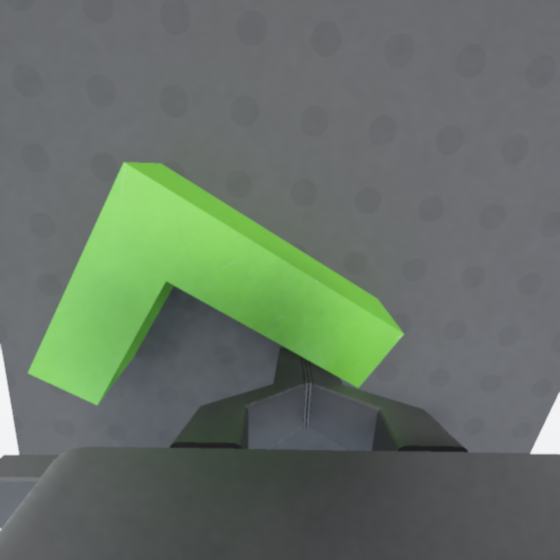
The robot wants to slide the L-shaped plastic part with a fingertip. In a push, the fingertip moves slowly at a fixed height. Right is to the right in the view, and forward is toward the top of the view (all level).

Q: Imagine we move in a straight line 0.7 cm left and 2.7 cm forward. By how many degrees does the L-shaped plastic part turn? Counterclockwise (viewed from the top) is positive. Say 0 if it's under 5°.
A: 20
